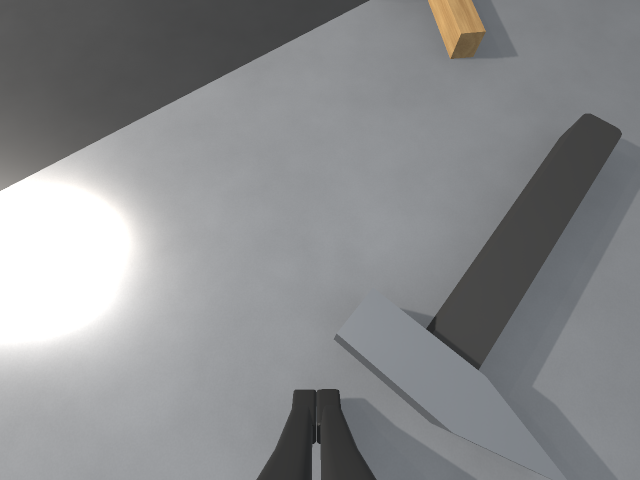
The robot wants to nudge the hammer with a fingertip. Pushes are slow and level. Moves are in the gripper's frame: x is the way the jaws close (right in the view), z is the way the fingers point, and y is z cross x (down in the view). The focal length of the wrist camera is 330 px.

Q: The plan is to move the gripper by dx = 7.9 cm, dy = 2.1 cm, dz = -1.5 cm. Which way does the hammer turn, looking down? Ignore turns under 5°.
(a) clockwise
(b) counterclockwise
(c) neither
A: c

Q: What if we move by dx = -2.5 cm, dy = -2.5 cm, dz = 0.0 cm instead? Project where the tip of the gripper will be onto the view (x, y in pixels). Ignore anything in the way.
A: (256, 345)
